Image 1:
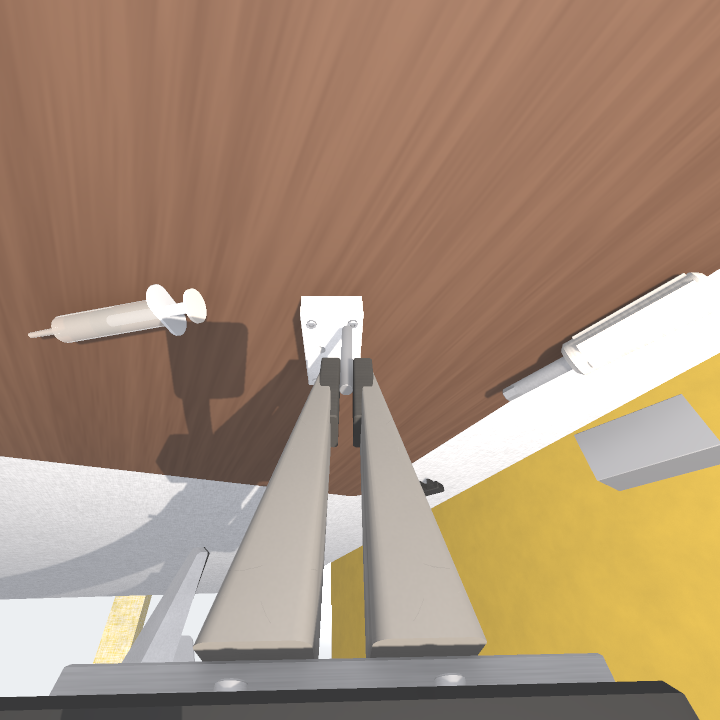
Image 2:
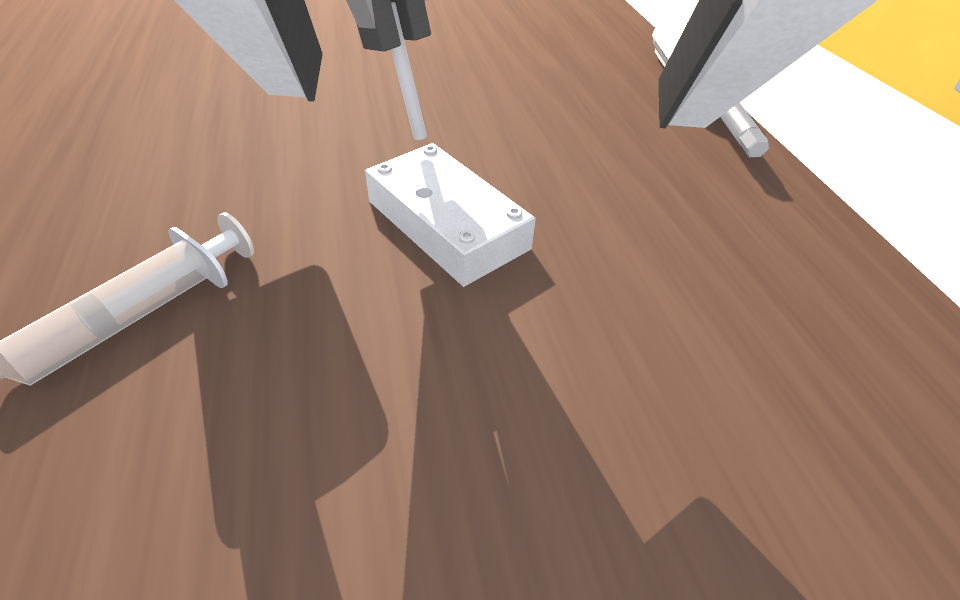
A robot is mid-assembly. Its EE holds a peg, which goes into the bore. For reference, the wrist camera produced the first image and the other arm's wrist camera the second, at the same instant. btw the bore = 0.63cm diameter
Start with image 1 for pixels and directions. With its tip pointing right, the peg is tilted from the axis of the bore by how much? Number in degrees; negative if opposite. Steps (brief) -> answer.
Tip at (347, 329)
30 mm back along its center line: (346, 363)
If it were straight, that would be at (349, 376)
The difference has a component of 3.2 px left
At about 2.25 px/mm, that's 3.2 / 2.25 = 1.4 mm
Its rear end leans asin(1.4 / 30) = 3° that way, so its tip points right
=> +3
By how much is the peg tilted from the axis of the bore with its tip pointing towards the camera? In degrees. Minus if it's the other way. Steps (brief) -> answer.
If it were straight, the peg would be seen about 45° from end-on
It's seen about 29° from end-on
Its rear end leans 45 - 29 = 16° towards the camera, so its tip points away from the camera
=> -16
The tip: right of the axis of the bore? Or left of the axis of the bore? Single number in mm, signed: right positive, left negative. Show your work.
Tip at (347, 329), bore at (320, 349)
Gap along the axis ≈ 6.6 mm
Pushed straight in, it lands at (346, 320)
Its miss has a component of 26.8 px right
Scale that way ≈ 1.83 px/mm
Offset = 26.8 / 1.83 = 14.6 mm
=> +14.6
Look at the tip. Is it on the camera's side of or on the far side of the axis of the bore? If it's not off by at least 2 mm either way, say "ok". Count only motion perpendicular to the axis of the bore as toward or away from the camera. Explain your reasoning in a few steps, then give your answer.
Image 1: tip at (347, 329), bore at (320, 349)
Image 2: tip at (420, 138), bore at (424, 192)
Let g be the gap along the axis, d the offset away from image 1's camera, and s the offset to the right in image 1
s ≈ 14.6 mm
In image 1 it looks -10.6 mm out along the axis: 0.75 g + 0.66 d - 0.03 s = -10.6
In image 2 it looks 21.3 mm out along the axis: 0.81 g - 0.49 d + 0.33 s = 21.3
Solving: g = 6.5 mm, d = -22.8 mm
=> Camera's side
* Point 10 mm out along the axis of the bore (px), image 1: (319, 363)
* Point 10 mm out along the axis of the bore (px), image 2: (423, 169)
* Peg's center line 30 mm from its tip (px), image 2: (401, 59)
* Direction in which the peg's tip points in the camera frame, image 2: [0.18, 0.80, 0.57]
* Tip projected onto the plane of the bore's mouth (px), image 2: (421, 152)
